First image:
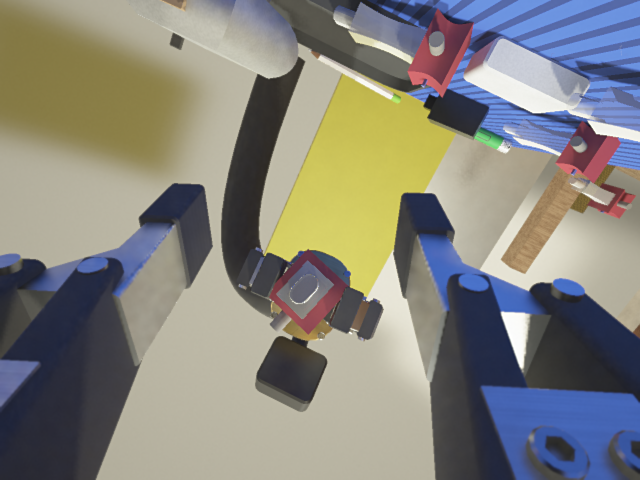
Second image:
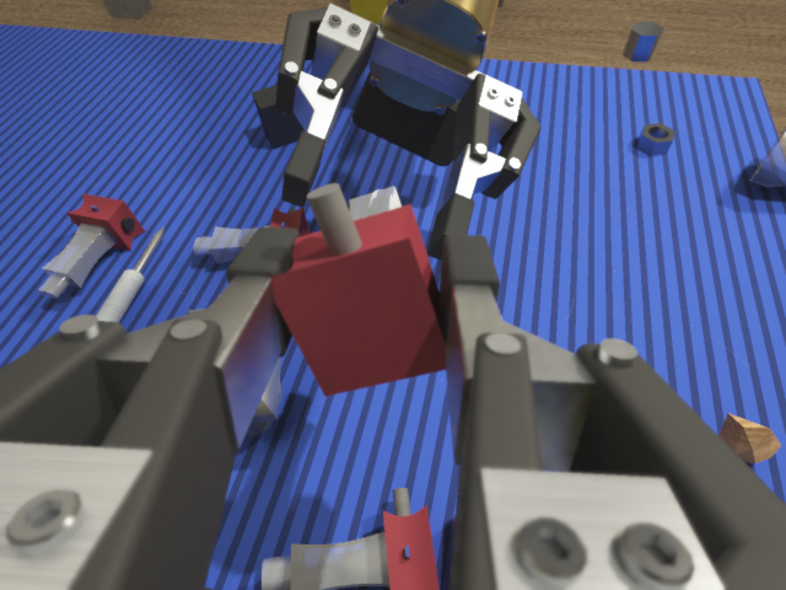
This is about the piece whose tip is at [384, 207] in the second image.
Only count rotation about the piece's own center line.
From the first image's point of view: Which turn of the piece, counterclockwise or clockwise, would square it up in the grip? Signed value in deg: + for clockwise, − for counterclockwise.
-19.5
